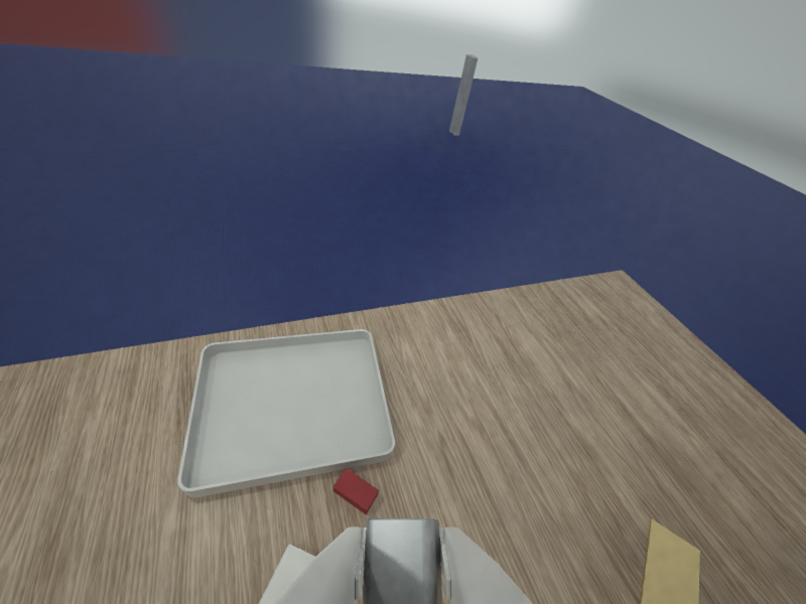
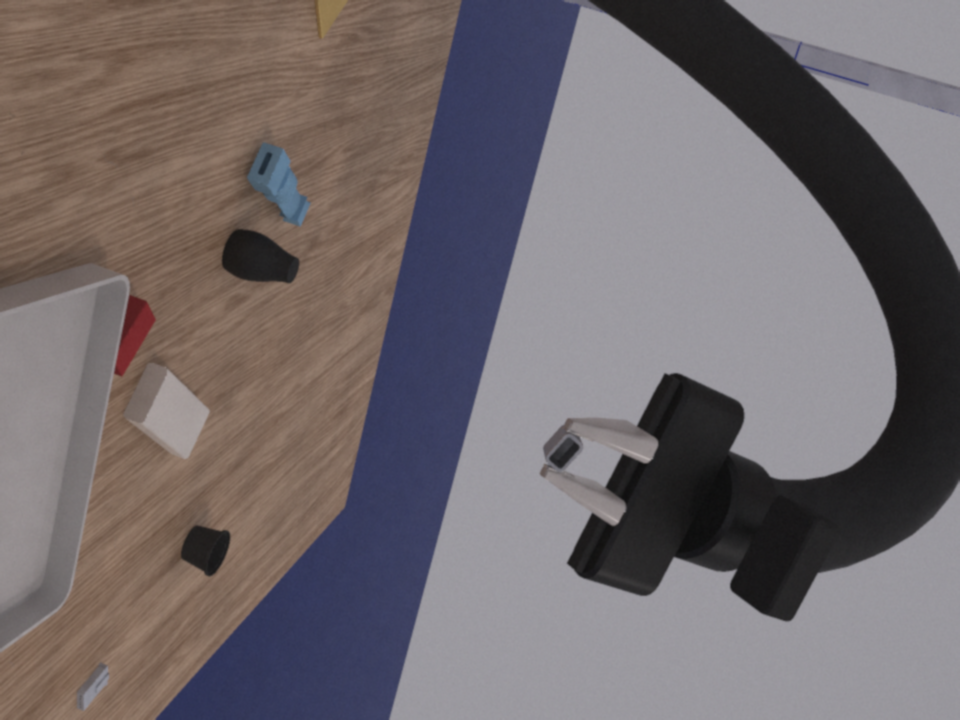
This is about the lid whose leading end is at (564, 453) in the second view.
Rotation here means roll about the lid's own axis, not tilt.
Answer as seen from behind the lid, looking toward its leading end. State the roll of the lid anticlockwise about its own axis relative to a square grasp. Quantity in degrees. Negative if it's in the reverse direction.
15
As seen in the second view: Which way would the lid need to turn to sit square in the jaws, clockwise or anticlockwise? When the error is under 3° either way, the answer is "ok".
anticlockwise
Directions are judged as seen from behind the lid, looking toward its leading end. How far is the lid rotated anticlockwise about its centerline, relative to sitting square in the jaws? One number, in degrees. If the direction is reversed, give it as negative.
15
